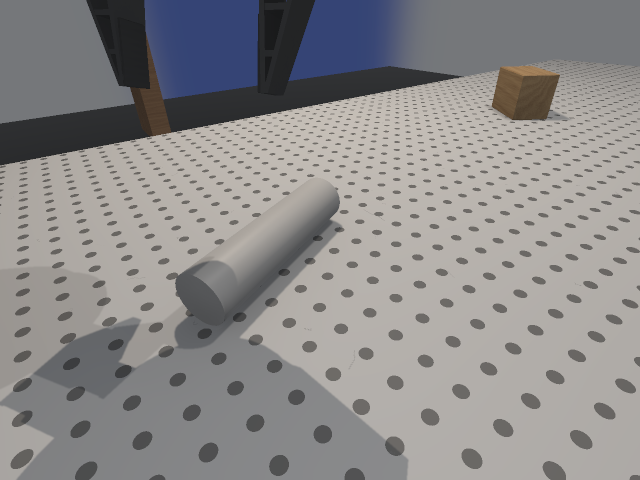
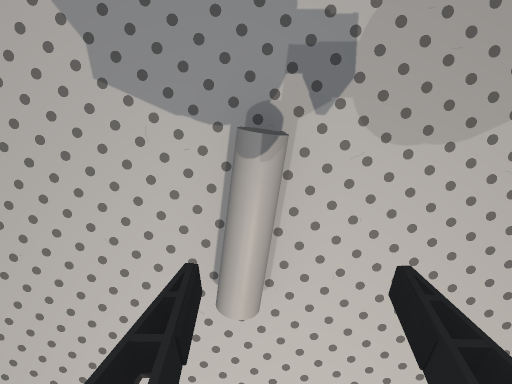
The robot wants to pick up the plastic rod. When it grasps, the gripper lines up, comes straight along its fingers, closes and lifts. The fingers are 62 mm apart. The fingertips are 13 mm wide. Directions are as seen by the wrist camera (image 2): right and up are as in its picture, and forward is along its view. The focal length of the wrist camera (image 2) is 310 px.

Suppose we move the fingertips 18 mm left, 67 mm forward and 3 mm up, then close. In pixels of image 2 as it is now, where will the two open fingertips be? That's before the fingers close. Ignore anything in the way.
[189, 238] and [303, 239]

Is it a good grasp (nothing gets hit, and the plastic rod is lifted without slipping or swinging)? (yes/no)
no

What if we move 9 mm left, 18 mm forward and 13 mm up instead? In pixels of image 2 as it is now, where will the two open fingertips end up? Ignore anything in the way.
[186, 230] and [348, 231]

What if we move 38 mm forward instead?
[215, 254] and [354, 255]
